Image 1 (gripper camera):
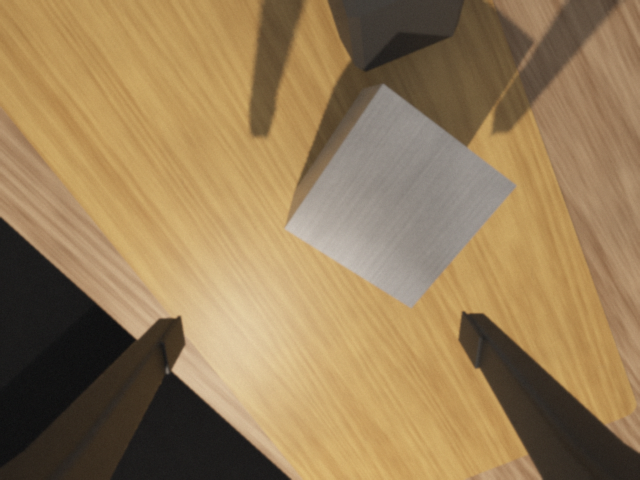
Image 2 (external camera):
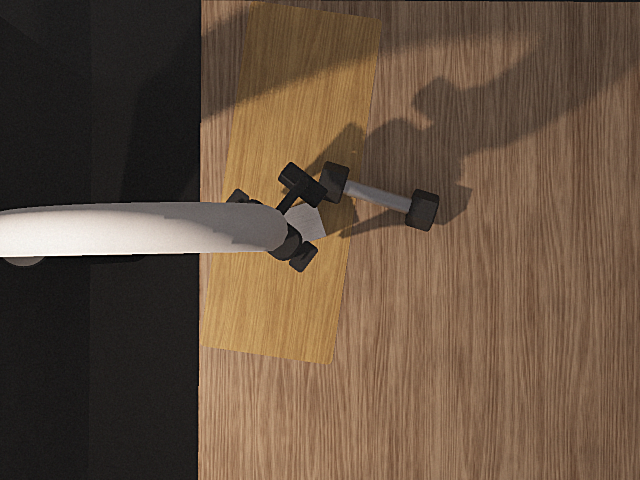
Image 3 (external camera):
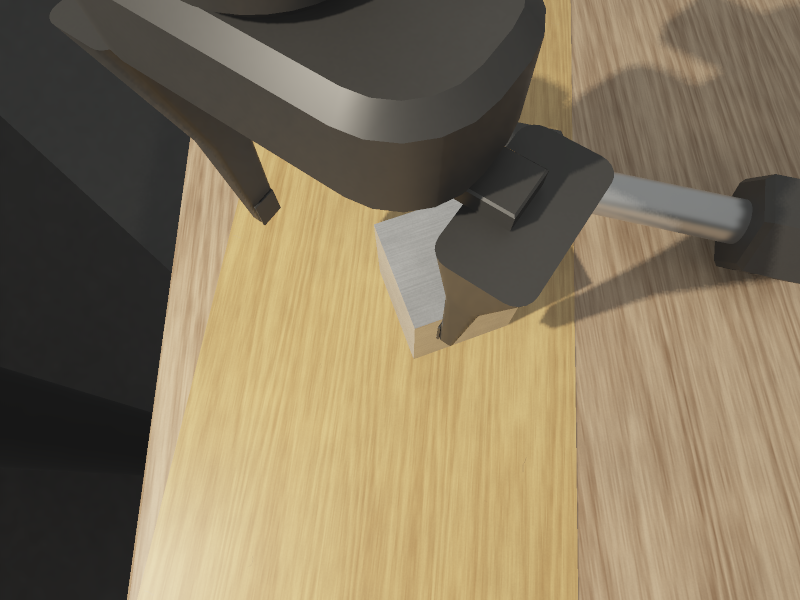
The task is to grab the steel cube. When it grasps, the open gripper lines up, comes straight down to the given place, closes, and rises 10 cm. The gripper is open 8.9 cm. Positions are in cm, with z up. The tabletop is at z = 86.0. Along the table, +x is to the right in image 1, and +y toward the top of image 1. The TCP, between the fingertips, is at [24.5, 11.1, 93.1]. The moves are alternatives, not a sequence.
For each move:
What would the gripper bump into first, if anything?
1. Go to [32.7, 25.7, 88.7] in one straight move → The dumbbell
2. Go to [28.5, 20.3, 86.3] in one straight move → The steel cube
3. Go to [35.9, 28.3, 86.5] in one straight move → The dumbbell
